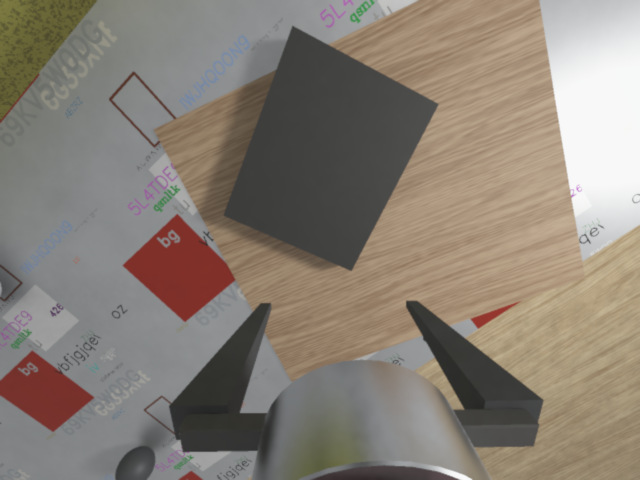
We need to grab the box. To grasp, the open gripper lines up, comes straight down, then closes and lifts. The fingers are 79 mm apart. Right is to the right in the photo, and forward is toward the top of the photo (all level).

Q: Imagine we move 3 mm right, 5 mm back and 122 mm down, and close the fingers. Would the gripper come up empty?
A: Yes.
